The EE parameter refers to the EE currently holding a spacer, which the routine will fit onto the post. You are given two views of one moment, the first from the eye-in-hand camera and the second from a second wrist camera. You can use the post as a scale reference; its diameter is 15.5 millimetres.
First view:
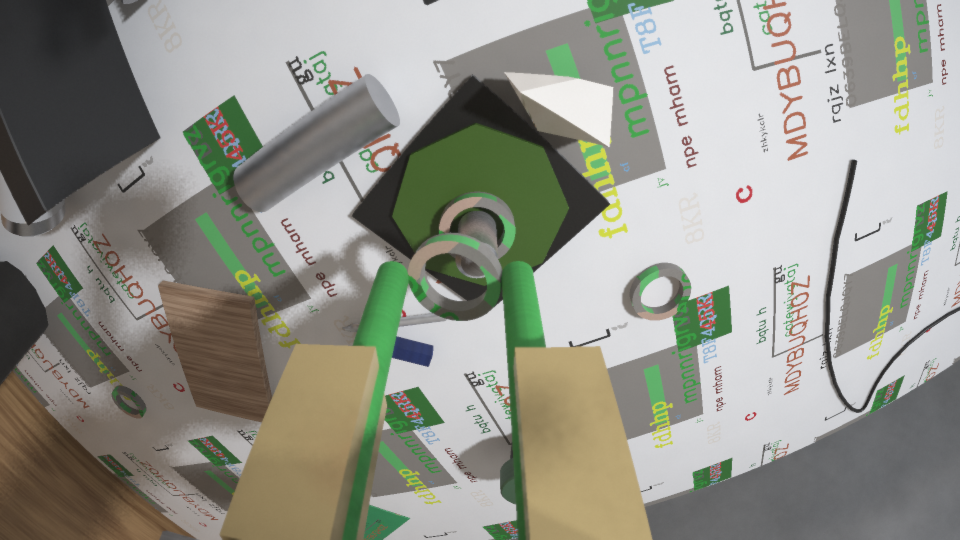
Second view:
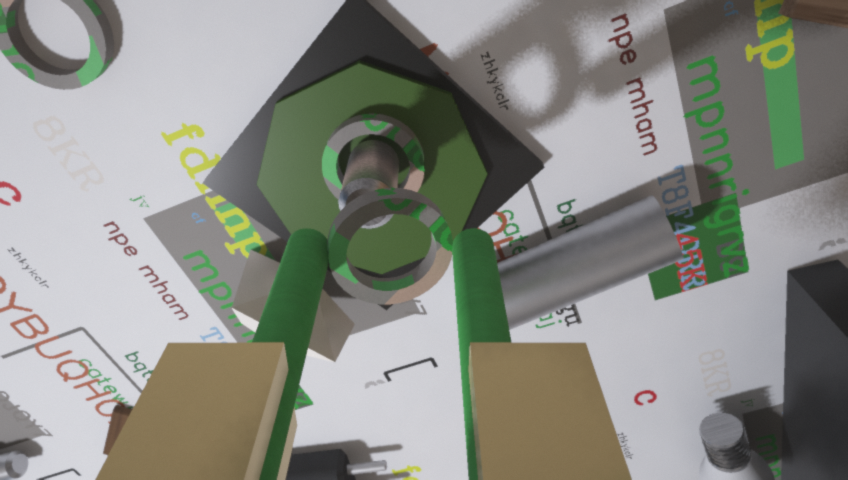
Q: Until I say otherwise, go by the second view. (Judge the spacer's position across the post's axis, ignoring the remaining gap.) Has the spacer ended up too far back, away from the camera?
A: Yes
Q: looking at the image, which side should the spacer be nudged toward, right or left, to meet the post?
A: left
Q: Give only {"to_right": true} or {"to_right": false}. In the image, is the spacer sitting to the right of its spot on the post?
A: {"to_right": true}
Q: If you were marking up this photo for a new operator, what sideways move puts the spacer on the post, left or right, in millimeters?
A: Left, 6.8 mm
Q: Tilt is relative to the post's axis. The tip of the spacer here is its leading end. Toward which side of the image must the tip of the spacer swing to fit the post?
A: Right
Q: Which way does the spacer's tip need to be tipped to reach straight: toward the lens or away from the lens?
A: Toward the lens, by 2°.
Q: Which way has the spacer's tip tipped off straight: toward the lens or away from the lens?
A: Away from the lens, by 2°.
